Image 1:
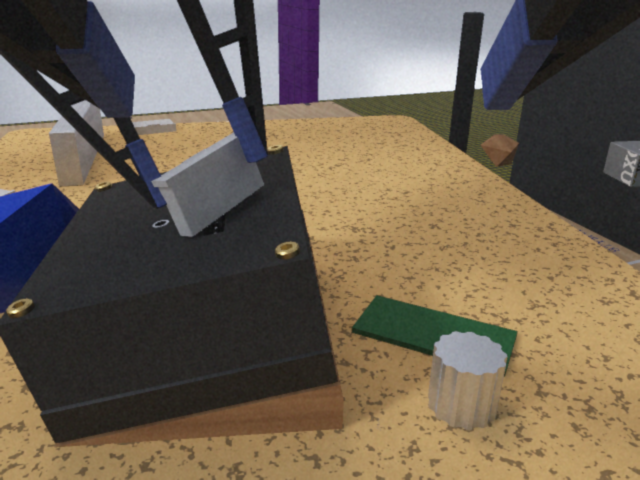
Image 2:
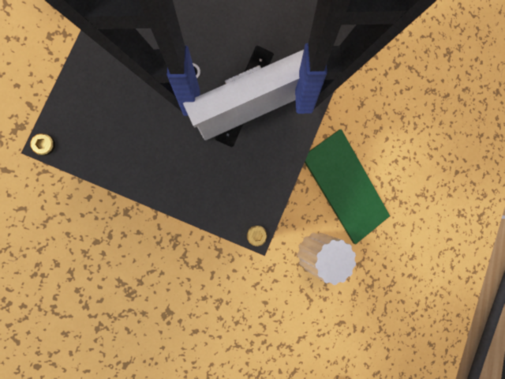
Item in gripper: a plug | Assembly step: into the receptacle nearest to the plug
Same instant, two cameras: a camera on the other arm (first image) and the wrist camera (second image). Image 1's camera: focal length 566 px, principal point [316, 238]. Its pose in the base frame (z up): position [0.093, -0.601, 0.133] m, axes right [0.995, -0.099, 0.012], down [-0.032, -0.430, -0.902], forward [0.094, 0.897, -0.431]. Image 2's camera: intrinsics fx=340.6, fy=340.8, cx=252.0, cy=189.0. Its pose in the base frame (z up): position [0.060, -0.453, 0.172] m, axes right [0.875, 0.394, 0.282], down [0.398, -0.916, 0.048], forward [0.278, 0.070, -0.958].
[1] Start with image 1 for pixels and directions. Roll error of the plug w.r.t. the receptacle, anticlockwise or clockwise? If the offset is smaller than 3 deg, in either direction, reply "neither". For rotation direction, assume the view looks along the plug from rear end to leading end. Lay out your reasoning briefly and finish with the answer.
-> Across its leading end, its midline runs from [186, 236] to [258, 185]
Matched to the receptacle, that would run from [221, 230] to [227, 191]
So it's rolled about 42° clockwise
Answer: Clockwise

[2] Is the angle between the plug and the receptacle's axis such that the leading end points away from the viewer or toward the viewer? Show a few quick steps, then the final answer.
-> If it were straight, the plug would be seen about 69° from end-on
It's seen about 71° from end-on
Its rear end leans 71 - 69 = 2° away from the viewer, so its leading end points toward the viewer
Answer: Toward

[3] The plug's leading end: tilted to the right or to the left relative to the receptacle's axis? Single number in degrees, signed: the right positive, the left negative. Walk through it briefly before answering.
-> Leading end at [224, 209]
20 mm back along its center line: [202, 155]
If it were straight, that would be at [208, 154]
The difference has a component of 6.8 px to the left
At about 3.1 px/mm, that's 6.8 / 3.1 = 2.2 mm
Its rear end leans asin(2.2 / 20) = 6° that way, so its leading end points to the right
Answer: 6

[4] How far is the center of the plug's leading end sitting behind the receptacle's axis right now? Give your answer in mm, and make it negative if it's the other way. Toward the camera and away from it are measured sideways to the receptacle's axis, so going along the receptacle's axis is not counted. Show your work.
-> Image 1: leading end at [224, 209], receptacle at [216, 211]
Image 2: leading end at [249, 110], receptacle at [244, 95]
Let g be the gap along the axis, d the offset away from image 1's camera, and s the offset to the right in image 1
s ≈ 2.9 mm
In image 1 it looks 0.0 mm out along the axis: 0.93 g + 0.36 d = 0.0
In image 2 it looks -4.2 mm out along the axis: 0.31 g + 0.95 d = -4.2
Solving: g = 2.0 mm, d = -5.1 mm
Answer: -5.1

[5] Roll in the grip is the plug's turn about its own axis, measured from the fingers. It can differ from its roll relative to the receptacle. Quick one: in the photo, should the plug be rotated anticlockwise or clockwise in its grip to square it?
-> It should be rotated clockwise in its grip.
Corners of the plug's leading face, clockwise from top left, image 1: [180, 236], [252, 185], [265, 184], [193, 237]
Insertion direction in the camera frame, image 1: [0.19, 0.88, 0.44]
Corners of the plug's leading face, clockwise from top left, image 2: [196, 123], [293, 80], [301, 97], [204, 141]
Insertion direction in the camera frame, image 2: [-0.10, 0.03, 0.99]
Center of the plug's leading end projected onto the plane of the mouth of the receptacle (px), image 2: [249, 111]
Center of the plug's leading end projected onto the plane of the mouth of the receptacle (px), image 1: [226, 214]

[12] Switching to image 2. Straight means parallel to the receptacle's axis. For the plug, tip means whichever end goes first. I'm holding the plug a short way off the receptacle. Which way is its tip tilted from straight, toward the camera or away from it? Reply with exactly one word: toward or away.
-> toward

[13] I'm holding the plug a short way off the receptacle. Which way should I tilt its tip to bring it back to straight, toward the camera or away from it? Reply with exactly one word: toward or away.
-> away
